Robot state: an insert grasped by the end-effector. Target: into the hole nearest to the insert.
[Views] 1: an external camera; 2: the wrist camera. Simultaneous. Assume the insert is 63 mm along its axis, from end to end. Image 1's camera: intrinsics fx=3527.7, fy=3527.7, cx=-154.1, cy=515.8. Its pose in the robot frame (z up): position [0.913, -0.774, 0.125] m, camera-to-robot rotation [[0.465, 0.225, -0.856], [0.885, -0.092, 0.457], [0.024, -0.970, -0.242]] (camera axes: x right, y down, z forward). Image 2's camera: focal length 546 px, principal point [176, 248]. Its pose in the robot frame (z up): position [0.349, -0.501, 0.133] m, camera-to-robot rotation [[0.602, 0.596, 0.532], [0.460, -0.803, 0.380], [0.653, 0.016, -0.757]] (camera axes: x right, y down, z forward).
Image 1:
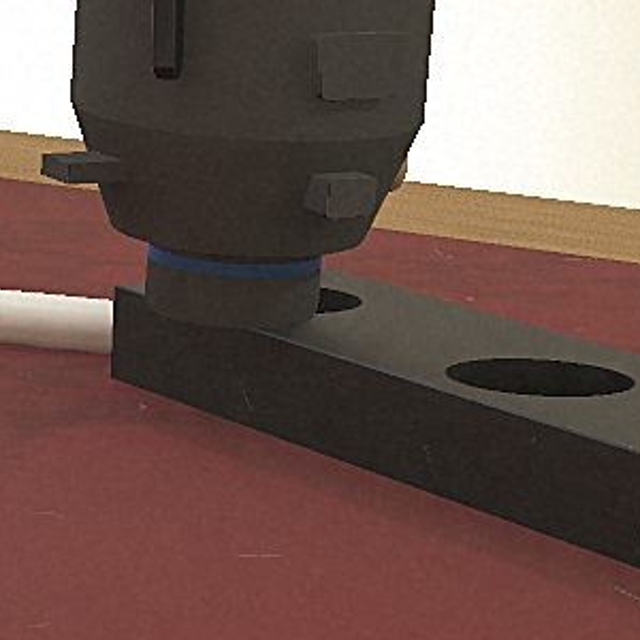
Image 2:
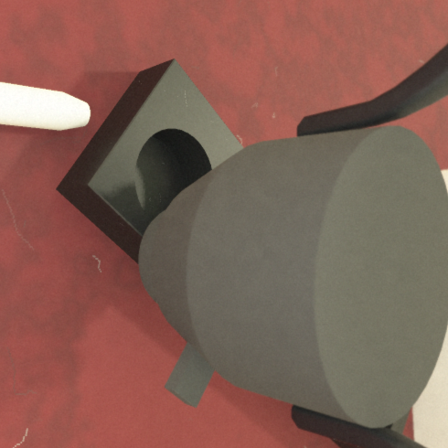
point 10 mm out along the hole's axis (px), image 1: [280, 240]
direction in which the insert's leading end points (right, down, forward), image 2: [-0.68, -0.05, 0.73]
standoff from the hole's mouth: 1.4 mm
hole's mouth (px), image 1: [277, 298]
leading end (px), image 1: [230, 309]
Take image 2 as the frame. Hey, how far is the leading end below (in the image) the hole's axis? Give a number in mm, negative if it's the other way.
+21.6
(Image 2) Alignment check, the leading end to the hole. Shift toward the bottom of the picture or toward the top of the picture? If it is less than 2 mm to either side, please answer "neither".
up
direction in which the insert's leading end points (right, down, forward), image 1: [-0.05, 0.96, 0.28]
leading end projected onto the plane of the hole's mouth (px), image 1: [230, 317]
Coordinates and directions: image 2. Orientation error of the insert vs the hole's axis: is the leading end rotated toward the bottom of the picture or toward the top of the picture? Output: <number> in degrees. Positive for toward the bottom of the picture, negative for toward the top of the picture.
-1.9
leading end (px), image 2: [176, 258]
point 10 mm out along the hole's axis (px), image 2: [201, 177]
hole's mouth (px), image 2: [176, 180]
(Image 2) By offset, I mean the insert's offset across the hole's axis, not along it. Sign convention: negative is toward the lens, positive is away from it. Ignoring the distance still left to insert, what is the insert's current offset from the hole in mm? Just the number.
-2.3
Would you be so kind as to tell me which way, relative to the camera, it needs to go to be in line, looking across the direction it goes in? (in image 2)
Away from the camera
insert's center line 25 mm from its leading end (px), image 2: [246, 264]
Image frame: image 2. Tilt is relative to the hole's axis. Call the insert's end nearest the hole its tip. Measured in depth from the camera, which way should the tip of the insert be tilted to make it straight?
Away from the camera
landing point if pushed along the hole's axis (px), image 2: [173, 257]
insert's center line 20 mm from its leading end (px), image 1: [239, 191]
